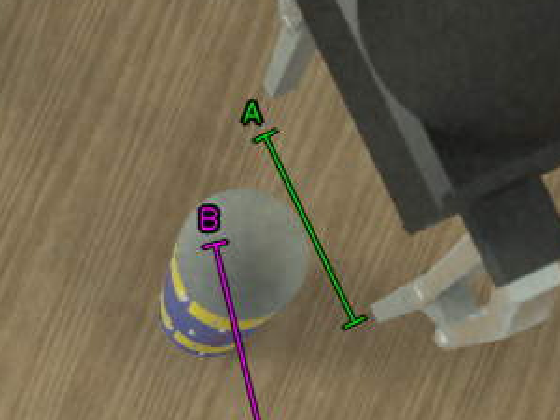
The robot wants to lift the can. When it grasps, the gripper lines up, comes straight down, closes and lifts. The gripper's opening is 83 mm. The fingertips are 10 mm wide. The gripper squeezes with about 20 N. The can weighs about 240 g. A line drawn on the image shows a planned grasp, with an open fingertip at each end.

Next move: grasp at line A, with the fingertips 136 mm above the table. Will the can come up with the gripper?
No
